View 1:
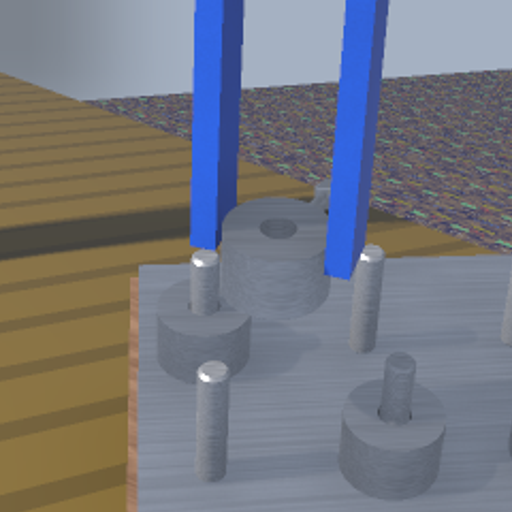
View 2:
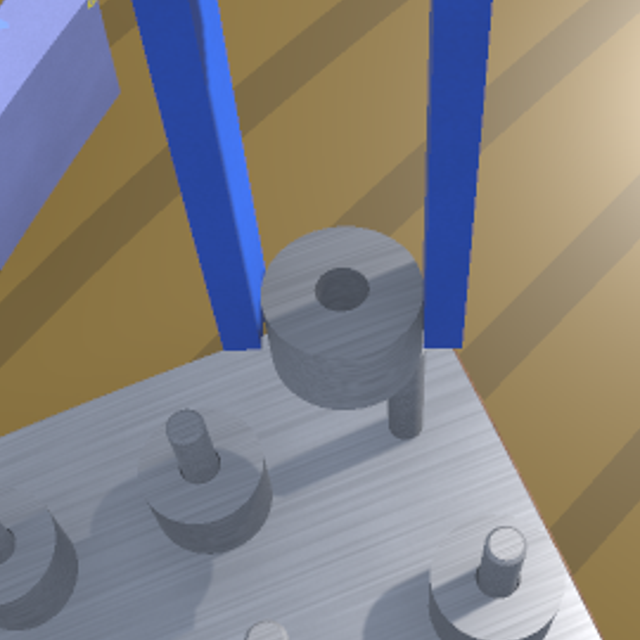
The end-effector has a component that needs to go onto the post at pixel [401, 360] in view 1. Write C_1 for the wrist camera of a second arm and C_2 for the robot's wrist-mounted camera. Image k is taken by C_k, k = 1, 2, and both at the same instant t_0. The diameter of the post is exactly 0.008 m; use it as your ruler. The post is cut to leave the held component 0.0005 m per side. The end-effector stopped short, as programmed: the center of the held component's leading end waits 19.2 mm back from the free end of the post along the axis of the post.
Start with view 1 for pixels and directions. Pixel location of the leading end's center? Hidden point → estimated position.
(275, 286)
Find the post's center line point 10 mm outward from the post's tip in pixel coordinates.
(405, 329)
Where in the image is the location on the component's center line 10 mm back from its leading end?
(277, 253)
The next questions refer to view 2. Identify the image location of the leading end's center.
(346, 345)
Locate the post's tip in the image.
(184, 425)
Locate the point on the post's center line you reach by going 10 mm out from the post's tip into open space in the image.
(174, 399)
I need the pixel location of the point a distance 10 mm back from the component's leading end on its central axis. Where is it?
(344, 314)
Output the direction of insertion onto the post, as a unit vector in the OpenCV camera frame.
[0.00, 0.37, 0.93]
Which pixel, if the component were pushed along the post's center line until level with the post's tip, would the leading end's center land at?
(351, 398)
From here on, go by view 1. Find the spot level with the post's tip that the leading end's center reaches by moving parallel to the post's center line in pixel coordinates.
(271, 346)
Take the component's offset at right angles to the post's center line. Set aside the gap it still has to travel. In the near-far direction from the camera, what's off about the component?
It's too far from the camera.
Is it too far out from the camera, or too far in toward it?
Too far out from the camera, 1.2 mm.
